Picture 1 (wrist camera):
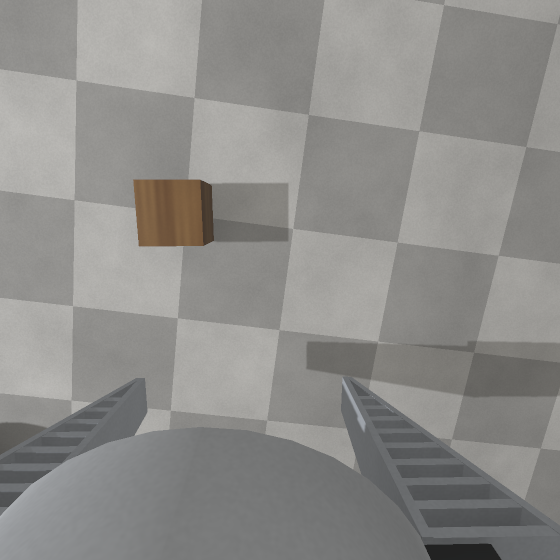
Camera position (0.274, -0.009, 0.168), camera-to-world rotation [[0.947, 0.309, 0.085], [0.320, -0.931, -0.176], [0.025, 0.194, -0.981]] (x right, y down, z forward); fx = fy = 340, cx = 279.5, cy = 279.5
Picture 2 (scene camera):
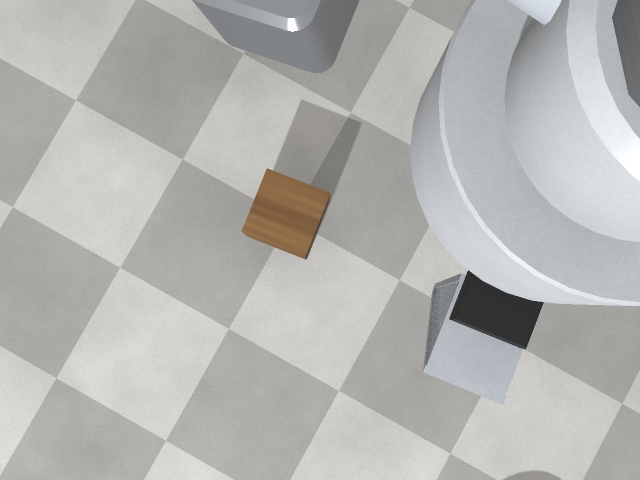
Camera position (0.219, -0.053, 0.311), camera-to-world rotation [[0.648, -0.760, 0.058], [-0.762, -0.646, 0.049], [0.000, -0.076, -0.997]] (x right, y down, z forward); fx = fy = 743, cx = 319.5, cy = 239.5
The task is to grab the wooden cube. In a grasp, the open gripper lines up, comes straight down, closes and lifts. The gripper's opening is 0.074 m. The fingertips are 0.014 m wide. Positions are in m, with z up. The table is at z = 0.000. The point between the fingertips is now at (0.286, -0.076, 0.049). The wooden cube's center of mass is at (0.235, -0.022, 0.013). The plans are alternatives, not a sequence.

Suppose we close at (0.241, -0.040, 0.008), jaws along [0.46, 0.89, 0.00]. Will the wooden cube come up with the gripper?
No

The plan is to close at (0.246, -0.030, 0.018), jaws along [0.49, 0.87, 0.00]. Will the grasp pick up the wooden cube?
No

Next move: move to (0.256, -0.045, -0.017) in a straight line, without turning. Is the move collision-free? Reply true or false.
false

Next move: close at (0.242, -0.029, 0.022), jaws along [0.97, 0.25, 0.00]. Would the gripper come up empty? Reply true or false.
false

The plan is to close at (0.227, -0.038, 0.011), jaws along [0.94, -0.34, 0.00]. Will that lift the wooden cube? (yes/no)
no

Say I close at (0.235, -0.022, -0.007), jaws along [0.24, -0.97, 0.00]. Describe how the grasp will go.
A finger hits the table on the way in.
